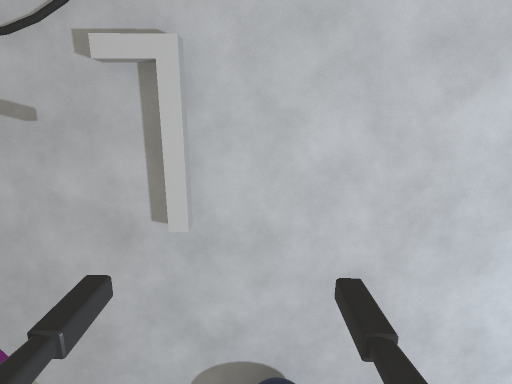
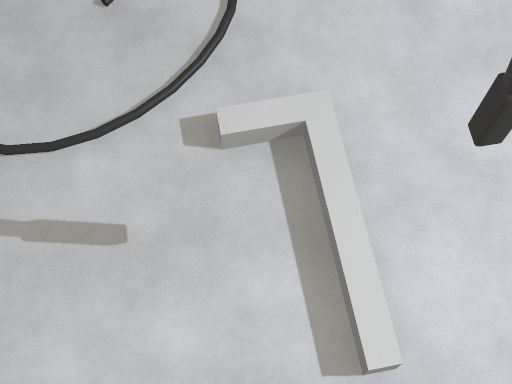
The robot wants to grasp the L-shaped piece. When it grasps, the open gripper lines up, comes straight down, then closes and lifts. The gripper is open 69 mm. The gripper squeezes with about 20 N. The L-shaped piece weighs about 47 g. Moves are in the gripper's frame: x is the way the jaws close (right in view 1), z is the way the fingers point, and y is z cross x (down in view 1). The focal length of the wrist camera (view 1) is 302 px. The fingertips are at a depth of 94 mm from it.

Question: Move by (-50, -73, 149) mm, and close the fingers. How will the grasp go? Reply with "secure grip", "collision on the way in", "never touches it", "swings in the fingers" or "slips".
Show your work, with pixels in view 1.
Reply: Open fingertips: (126, 81) and (221, 83)
Their height above the table: 12 mm
Way in: clear.
The fingers overlap it by 5 mm from their tips.
Width at the pads: 15 mm
Once gripped, the pads press on it head-on.
Weight: about 47 g
Center of mass: (164, 119), 27 mm horizontally from the middle of where it's gripped
The pads can hold that.
Answer: secure grip

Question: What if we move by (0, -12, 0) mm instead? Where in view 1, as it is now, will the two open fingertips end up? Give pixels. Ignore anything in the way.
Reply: (108, 249) and (338, 252)

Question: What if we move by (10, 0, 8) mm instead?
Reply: (155, 272) and (358, 275)
